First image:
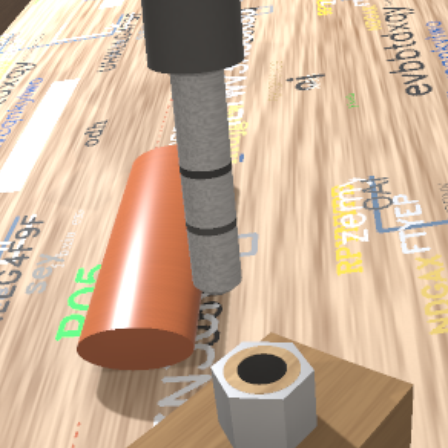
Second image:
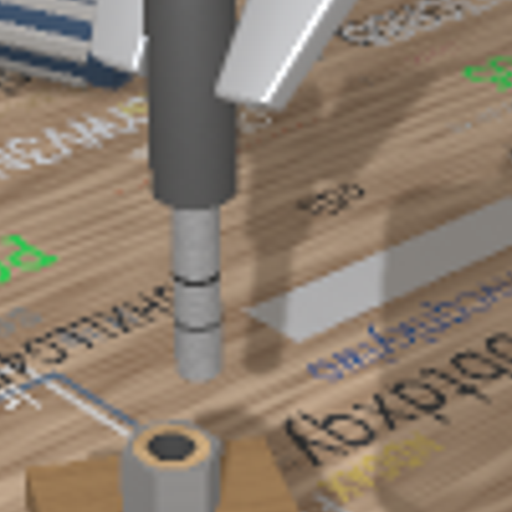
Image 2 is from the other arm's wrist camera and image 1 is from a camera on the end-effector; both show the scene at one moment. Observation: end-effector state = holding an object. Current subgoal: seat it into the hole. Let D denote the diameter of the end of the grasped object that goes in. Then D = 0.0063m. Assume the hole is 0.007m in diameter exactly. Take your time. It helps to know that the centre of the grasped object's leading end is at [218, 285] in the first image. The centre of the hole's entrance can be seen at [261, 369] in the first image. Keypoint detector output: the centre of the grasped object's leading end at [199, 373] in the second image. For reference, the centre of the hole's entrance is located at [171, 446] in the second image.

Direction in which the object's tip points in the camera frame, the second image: [0.15, 0.81, 0.56]
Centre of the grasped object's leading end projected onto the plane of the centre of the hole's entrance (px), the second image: [198, 458]
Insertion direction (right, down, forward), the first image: [0.06, 0.95, 0.30]
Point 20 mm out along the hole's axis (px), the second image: [171, 330]
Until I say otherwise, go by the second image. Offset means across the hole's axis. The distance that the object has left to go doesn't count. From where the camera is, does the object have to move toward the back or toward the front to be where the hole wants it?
back
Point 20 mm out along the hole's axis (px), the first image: [250, 247]
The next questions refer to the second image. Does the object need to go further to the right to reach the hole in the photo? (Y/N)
N
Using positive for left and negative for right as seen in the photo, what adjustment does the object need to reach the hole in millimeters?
+3.8 mm
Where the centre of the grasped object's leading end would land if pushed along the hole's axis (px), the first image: [228, 371]
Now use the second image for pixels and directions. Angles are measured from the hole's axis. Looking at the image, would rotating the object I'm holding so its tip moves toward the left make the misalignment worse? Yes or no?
No
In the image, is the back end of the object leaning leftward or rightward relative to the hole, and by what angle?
Leftward, 2°
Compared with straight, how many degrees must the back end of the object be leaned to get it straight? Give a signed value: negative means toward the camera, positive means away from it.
+2°
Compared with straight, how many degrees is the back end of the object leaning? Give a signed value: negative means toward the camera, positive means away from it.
-2°
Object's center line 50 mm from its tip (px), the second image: [191, 51]
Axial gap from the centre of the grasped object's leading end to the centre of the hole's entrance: 14.7 mm
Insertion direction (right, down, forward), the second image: [0.12, 0.83, 0.54]
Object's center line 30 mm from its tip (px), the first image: [195, 61]
